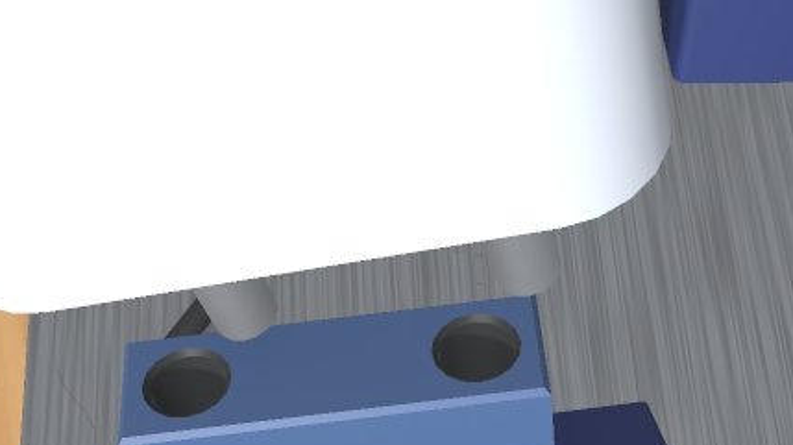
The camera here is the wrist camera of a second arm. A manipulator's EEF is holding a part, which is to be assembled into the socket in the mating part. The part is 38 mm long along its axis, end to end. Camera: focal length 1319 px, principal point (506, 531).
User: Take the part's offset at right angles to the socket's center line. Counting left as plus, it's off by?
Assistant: -4.5 mm

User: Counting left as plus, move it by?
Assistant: 4.5 mm

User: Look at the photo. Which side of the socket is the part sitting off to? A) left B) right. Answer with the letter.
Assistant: B

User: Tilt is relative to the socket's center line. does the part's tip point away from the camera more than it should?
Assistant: yes

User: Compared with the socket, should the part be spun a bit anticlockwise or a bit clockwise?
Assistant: anticlockwise

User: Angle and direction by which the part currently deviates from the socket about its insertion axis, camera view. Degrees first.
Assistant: 4° clockwise

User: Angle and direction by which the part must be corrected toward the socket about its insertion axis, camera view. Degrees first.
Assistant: 4° counterclockwise

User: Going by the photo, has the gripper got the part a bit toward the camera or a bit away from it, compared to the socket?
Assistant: A bit away from the camera, 3.2 mm.

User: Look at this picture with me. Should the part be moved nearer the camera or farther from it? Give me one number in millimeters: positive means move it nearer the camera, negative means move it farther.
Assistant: +3.2 mm

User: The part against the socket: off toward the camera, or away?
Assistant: away

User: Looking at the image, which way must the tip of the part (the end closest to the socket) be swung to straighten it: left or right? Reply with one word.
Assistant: left

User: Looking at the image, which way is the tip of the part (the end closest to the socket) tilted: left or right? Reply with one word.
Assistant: right

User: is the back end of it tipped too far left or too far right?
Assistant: left
